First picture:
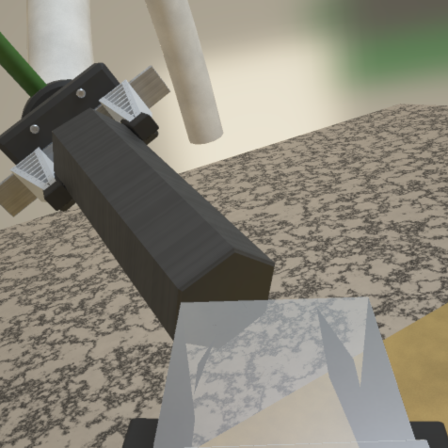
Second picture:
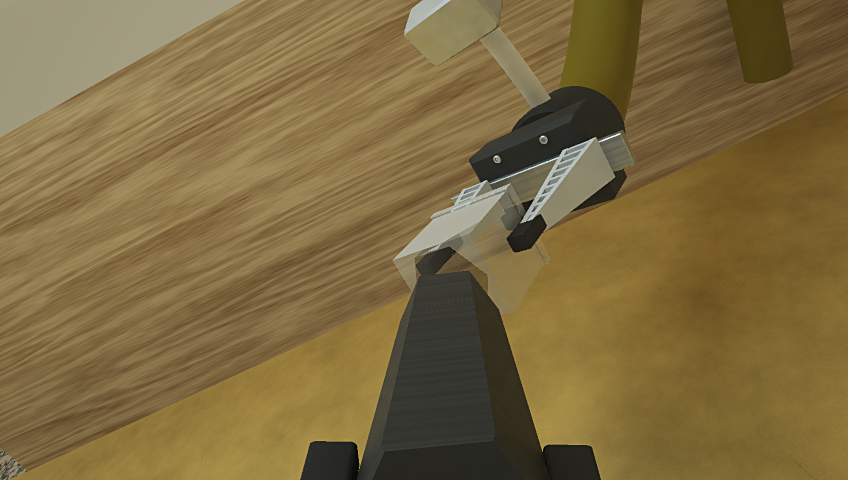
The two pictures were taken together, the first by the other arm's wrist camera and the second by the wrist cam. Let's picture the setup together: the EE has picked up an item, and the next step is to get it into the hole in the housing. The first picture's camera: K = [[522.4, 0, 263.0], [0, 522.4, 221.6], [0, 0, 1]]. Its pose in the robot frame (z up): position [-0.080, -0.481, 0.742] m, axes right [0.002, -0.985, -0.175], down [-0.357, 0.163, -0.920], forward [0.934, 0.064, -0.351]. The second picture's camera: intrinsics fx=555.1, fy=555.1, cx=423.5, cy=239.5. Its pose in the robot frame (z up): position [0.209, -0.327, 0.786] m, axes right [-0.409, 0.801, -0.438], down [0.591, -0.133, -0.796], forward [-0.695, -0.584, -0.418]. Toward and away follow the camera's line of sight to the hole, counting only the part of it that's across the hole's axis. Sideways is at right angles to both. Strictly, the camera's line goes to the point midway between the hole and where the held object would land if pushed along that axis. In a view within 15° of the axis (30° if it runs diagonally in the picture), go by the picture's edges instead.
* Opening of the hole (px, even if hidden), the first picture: (275, 361)
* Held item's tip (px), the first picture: (227, 302)
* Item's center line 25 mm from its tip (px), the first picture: (190, 261)
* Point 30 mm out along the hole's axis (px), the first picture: (271, 295)
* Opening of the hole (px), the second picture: (450, 285)
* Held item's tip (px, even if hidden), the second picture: (449, 314)
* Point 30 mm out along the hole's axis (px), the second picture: (420, 323)
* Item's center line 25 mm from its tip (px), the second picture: (449, 334)
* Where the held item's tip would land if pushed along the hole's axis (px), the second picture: (475, 279)
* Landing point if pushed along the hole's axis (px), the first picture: (223, 364)
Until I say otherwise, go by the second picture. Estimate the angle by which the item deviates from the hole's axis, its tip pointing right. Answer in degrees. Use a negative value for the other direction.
-10
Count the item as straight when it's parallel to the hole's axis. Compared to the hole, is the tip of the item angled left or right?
Left.
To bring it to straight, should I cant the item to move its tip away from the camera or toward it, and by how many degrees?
Tip toward the camera, 32°
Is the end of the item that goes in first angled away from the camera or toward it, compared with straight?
away
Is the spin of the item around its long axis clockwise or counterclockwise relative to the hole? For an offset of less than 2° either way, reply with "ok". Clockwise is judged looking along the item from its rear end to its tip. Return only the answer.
Clockwise
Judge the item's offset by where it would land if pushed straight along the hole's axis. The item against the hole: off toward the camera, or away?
toward the camera
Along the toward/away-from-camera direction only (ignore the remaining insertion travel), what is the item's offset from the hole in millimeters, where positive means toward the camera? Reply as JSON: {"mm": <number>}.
{"mm": 12}
